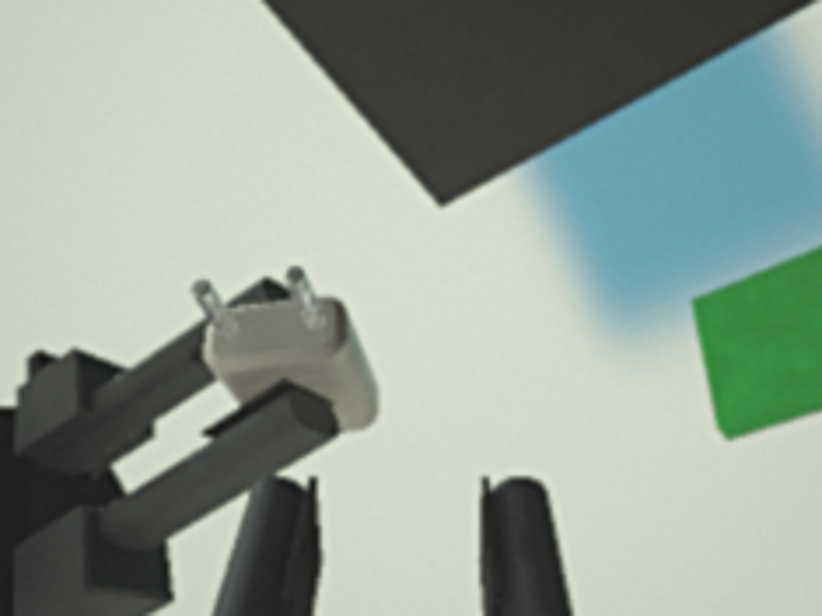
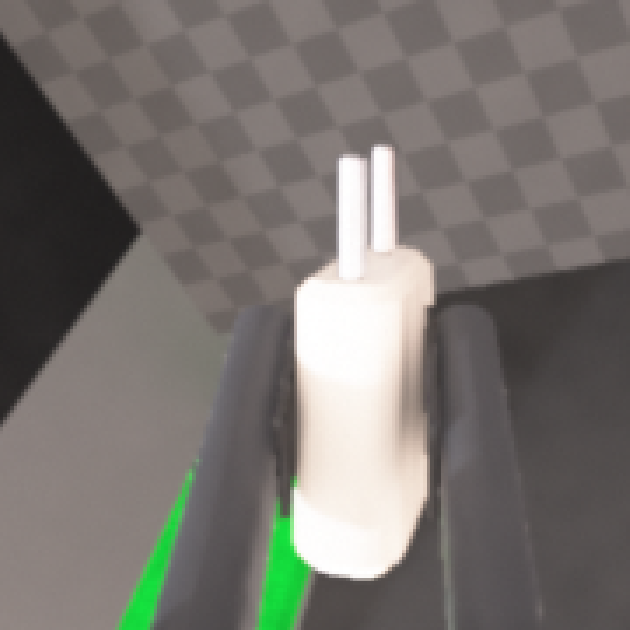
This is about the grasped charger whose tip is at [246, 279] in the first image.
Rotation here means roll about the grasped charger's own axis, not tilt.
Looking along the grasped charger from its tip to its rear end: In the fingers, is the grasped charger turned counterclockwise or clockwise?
Clockwise
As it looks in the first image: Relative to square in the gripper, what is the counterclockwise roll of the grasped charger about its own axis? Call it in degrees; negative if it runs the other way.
-14
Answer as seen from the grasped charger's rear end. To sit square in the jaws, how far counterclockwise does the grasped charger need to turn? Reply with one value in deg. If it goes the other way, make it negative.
-14
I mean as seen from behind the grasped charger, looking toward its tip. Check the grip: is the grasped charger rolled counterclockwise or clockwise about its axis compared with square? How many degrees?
Counterclockwise, 14°
